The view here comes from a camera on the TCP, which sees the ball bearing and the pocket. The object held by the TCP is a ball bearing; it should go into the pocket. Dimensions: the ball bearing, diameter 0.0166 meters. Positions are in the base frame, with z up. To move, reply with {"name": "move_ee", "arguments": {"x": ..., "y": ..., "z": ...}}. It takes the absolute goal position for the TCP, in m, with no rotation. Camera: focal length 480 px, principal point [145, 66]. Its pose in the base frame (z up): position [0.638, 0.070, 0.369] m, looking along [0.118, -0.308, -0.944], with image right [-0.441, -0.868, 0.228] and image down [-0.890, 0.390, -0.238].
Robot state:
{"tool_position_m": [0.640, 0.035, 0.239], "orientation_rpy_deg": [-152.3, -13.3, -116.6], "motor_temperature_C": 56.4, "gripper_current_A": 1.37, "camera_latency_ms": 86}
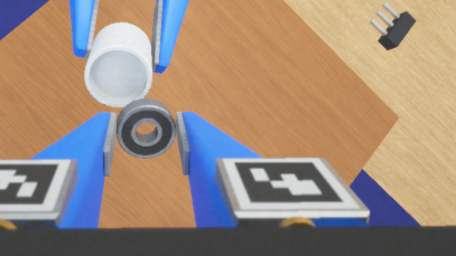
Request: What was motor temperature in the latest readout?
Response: 56.4 C

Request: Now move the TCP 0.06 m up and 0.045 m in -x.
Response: {"name": "move_ee", "arguments": {"x": 0.595, "y": 0.035, "z": 0.299}}

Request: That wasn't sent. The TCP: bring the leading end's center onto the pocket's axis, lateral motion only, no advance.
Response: {"name": "move_ee", "arguments": {"x": 0.652, "y": 0.039, "z": 0.243}}
